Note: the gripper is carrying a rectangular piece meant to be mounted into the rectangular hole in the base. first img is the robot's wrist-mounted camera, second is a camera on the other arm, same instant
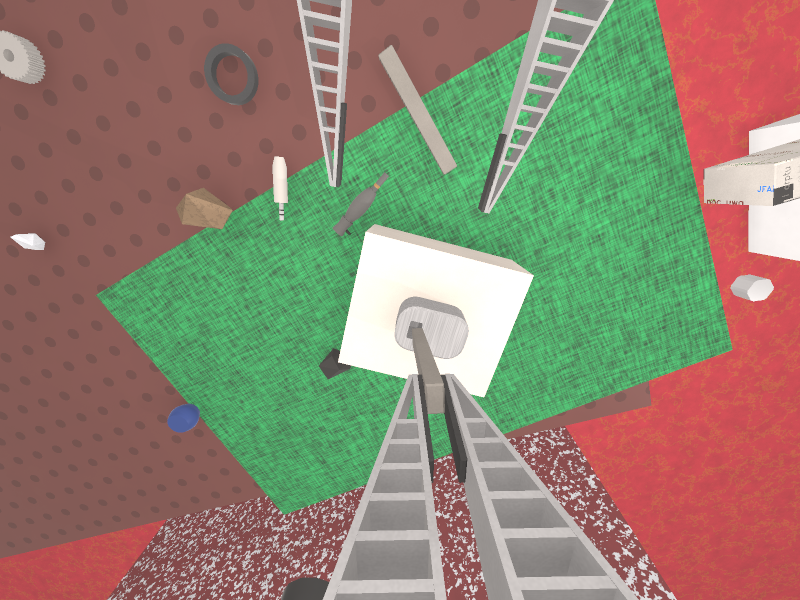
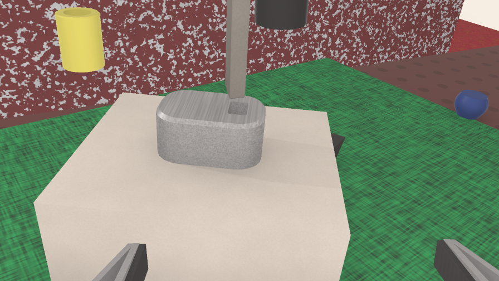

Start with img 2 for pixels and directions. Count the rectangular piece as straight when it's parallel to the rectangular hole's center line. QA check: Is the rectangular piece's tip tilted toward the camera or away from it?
The tip is tilted 12° away from the camera.
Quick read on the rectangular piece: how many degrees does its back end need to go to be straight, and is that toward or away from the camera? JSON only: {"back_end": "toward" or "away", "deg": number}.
{"back_end": "away", "deg": 12}
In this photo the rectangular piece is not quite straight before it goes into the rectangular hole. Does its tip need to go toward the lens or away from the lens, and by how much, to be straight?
Toward the lens, 12°
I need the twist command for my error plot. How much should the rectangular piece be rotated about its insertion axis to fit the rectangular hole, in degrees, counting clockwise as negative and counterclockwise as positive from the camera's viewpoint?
-17°
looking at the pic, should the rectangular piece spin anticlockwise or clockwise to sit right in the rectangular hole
clockwise
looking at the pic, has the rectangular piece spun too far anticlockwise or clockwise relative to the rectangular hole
anticlockwise
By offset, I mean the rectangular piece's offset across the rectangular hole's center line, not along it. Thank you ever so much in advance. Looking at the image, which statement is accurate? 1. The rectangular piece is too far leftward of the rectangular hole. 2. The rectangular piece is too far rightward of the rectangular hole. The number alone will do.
1
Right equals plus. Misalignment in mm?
-2.0 mm
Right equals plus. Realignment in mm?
2.0 mm
